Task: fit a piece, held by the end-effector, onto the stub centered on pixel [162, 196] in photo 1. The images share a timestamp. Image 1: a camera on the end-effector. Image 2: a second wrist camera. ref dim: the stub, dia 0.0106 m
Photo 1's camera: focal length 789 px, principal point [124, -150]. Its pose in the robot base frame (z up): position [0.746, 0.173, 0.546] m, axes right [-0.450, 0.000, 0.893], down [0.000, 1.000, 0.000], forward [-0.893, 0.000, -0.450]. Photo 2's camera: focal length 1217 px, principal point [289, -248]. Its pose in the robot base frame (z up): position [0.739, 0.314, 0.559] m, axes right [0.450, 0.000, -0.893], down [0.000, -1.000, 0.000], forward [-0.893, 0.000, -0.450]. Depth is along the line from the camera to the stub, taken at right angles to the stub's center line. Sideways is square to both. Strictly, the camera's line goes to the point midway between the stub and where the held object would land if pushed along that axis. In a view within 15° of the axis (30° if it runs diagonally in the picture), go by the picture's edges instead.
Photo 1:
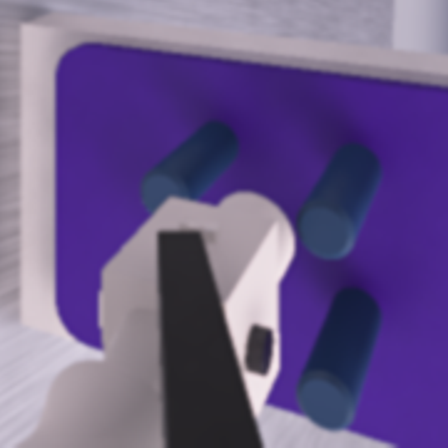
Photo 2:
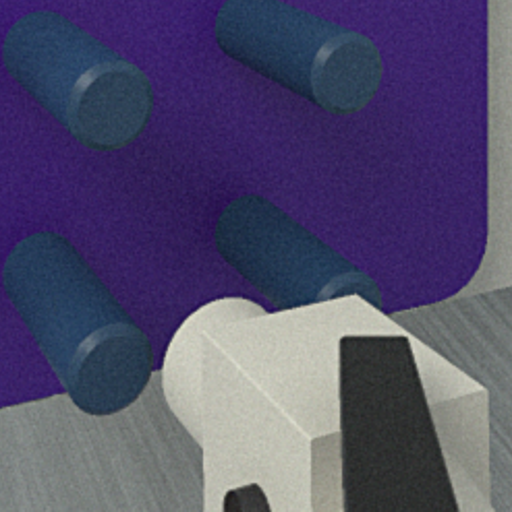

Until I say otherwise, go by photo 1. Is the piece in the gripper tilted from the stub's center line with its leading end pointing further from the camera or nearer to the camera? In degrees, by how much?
2 degrees nearer
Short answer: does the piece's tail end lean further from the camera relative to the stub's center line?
yes
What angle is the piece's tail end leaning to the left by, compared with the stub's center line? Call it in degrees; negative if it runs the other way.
-1
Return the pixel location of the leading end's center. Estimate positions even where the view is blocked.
[253, 233]
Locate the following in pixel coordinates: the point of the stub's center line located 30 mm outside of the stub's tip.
[87, 268]
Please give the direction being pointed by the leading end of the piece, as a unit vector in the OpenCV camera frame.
[0.45, -0.04, 0.89]
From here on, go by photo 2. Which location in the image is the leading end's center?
[221, 362]
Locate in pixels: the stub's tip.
[350, 316]
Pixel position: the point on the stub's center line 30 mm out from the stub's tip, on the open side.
[491, 434]
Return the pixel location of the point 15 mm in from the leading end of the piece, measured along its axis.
[278, 421]
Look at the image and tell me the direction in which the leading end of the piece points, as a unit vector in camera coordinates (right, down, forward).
[-0.45, 0.04, 0.89]
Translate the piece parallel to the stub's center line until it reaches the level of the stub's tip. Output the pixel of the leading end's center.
[205, 344]
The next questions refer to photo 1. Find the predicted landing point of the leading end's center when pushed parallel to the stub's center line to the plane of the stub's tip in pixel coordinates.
[261, 222]
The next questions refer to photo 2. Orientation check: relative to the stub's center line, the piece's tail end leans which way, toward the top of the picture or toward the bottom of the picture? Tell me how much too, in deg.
1 degree up
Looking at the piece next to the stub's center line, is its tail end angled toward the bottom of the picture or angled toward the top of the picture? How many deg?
1 degree up
